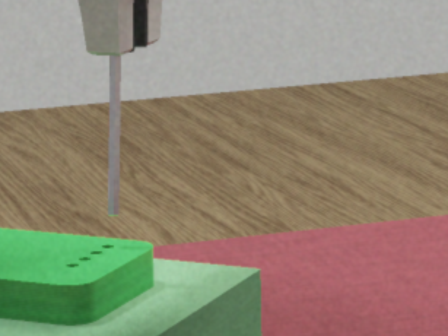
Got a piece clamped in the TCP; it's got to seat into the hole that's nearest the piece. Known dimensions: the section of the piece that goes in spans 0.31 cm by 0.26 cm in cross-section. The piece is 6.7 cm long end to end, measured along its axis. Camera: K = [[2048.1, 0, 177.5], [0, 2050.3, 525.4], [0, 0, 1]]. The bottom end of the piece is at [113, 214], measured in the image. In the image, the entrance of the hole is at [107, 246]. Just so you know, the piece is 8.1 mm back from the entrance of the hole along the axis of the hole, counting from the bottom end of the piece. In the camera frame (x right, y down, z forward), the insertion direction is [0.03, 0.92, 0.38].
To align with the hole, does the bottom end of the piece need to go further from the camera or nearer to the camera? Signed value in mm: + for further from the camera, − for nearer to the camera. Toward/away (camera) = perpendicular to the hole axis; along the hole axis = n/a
0.8

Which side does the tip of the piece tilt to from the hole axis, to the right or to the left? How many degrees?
3° left

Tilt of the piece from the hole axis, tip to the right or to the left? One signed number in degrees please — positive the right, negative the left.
-3

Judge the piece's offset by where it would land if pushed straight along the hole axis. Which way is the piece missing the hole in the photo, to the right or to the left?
It's missing it to the right.

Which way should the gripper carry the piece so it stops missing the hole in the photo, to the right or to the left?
It should carry it to the left.

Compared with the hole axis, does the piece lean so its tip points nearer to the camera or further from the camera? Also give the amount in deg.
6° nearer

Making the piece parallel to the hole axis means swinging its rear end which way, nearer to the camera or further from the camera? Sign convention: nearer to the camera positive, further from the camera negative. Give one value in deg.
6

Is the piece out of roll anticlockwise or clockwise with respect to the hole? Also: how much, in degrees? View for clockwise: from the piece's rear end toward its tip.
Unclear from this view: probably between 19° clockwise and 35° anticlockwise. I'd look again from closer, or from another side.

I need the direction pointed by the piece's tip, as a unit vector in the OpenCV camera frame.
[-0.02, 0.96, 0.28]
